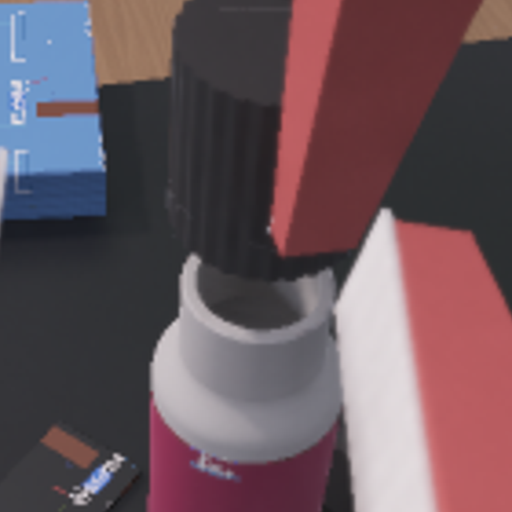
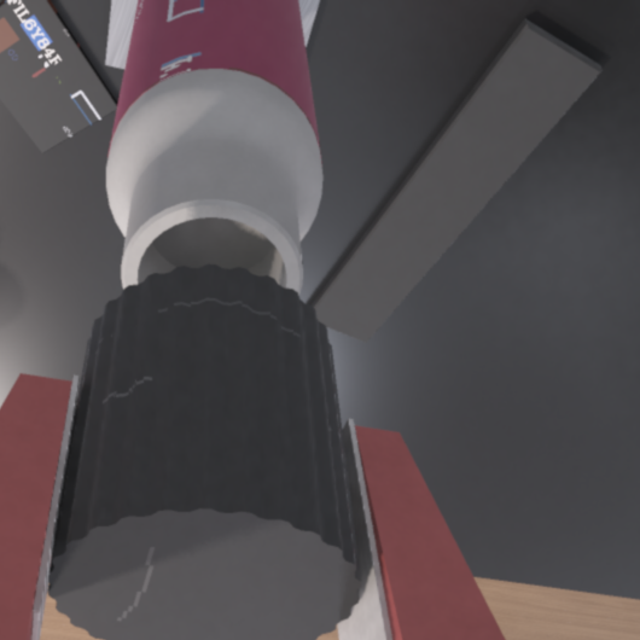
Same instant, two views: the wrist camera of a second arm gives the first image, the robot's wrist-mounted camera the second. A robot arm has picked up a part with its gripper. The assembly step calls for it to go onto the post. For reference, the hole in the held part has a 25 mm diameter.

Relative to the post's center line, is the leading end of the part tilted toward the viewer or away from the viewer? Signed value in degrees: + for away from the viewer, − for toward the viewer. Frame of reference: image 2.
0

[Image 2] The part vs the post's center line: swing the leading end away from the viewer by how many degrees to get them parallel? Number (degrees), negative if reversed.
0

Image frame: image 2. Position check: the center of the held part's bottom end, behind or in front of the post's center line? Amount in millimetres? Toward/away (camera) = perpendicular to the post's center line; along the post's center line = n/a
0 mm
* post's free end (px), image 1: (258, 282)
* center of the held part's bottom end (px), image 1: (266, 209)
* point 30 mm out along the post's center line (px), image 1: (275, 130)
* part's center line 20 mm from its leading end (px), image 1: (278, 99)
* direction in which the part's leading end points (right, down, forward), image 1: [-0.03, 0.67, 0.74]
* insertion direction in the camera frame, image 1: [-0.03, 0.67, 0.74]
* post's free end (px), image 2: (211, 282)
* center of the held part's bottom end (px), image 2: (209, 365)
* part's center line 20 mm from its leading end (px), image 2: (205, 505)
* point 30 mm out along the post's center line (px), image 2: (207, 464)
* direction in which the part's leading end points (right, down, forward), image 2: [0.02, -0.79, 0.62]
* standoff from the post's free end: 15 mm
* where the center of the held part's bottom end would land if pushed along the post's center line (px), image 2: (211, 282)
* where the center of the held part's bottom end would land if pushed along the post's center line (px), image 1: (258, 281)
